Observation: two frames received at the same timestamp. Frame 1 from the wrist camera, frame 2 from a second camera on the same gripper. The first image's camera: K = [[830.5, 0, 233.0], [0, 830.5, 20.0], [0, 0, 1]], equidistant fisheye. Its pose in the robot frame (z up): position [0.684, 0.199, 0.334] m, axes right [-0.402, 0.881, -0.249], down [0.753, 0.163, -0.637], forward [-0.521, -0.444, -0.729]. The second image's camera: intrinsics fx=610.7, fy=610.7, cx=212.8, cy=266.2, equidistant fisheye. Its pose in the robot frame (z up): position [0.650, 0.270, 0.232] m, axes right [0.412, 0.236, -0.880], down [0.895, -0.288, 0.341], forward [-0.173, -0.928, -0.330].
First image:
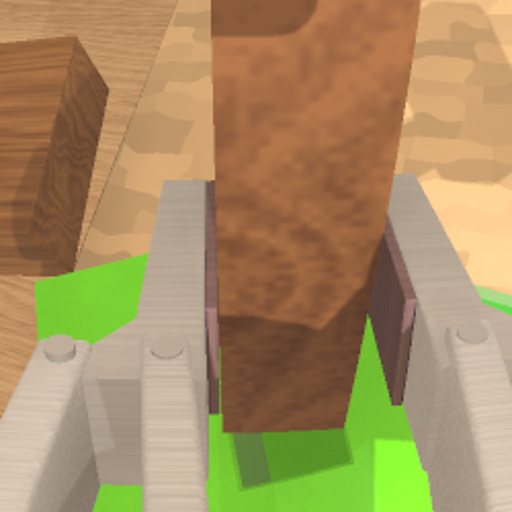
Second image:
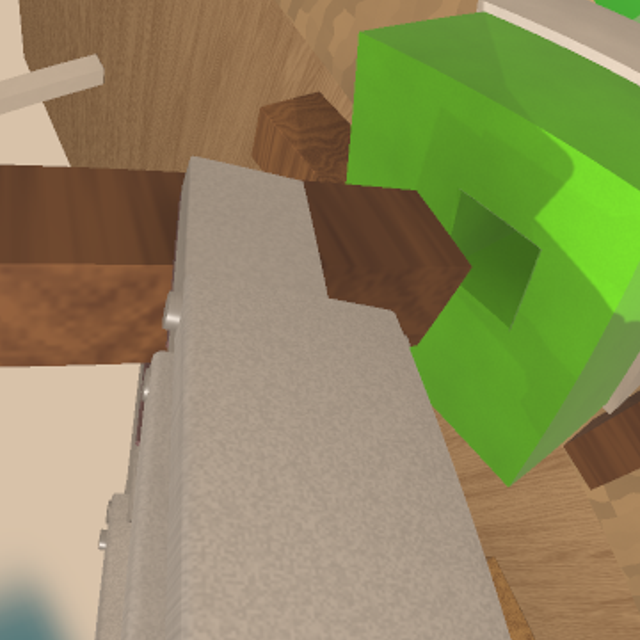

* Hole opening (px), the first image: (284, 424)
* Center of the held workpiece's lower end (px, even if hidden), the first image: (279, 383)
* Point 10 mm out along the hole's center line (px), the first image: (276, 416)
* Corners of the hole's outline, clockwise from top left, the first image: (222, 388), (325, 361), (350, 461), (241, 487)
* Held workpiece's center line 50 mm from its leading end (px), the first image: (288, 260)
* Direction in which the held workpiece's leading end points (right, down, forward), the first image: [0.00, 0.83, 0.56]
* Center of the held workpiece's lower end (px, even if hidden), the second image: (421, 268)
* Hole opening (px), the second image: (484, 261)
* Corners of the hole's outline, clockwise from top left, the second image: (459, 191), (538, 250), (507, 329), (439, 270)
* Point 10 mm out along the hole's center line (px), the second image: (461, 273)
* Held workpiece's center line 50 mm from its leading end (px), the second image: (249, 267)
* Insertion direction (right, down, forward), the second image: [0.88, -0.34, 0.33]
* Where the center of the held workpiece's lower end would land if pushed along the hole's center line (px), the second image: (477, 240)
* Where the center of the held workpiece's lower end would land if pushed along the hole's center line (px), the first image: (296, 405)
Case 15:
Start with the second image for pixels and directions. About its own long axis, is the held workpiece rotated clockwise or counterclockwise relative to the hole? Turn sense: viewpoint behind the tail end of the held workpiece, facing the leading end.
Clockwise
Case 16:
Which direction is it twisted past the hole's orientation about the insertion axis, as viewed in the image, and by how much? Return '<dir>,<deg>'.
clockwise,7
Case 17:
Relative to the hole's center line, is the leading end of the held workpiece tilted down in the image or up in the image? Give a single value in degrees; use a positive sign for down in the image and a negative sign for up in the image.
+19
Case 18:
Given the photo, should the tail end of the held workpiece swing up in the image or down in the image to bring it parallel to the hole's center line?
Down
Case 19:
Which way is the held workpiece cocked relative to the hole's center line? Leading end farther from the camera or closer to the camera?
Farther
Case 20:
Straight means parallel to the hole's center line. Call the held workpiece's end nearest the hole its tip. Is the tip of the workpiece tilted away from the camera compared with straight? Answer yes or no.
yes
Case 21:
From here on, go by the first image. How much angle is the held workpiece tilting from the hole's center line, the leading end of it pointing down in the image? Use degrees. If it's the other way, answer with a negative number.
+15
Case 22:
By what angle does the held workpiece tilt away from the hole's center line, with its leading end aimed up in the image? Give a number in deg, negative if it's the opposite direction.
-15
